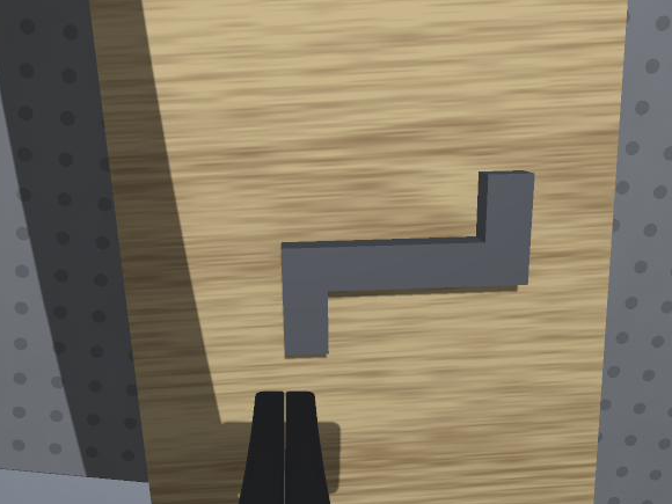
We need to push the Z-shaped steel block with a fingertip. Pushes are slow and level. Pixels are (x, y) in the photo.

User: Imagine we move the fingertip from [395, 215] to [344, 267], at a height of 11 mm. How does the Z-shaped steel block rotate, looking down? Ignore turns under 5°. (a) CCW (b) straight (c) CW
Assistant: a
